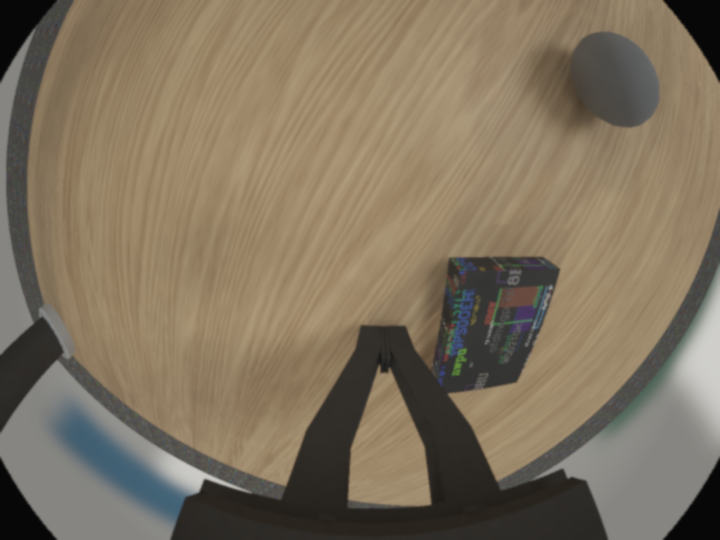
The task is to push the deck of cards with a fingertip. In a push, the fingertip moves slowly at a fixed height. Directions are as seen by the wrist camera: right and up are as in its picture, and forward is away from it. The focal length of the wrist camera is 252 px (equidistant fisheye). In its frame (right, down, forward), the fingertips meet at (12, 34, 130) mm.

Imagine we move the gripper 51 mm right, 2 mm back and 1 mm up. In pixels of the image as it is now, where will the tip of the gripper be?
(473, 329)

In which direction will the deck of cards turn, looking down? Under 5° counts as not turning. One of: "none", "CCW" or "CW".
none
